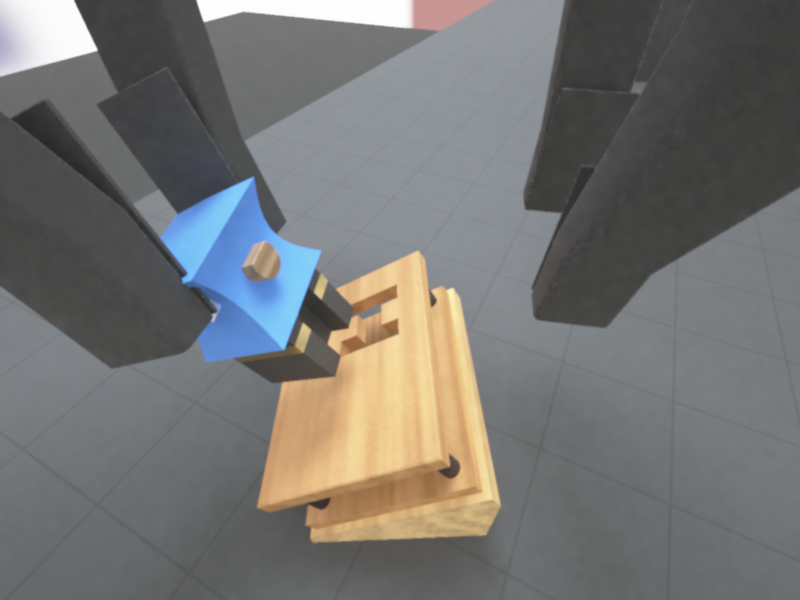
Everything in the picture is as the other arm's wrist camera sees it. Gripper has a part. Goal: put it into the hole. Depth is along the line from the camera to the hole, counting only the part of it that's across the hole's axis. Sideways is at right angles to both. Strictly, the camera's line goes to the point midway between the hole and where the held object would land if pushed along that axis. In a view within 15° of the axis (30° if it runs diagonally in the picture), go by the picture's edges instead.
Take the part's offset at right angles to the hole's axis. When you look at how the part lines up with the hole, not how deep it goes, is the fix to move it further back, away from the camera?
Yes
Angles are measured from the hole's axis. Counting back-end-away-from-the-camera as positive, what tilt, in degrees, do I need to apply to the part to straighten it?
3 degrees
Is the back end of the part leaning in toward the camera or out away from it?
toward
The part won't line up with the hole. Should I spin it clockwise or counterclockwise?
Spin it 13° counterclockwise.
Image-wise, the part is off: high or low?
Low
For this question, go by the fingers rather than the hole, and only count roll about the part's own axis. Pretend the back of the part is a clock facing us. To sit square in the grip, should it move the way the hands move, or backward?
It should move backward, 9°.
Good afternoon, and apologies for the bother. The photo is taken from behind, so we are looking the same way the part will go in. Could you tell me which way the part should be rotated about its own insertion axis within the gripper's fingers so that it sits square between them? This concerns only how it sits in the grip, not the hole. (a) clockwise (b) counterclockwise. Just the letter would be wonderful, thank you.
b
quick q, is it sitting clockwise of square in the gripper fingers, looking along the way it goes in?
yes
